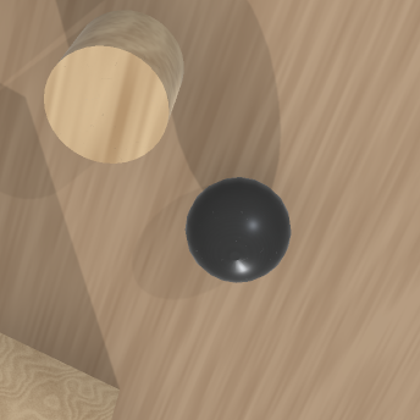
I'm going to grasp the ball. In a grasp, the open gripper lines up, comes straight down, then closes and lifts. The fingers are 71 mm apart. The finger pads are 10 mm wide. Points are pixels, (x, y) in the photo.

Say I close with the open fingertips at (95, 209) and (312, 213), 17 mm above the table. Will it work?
Yes
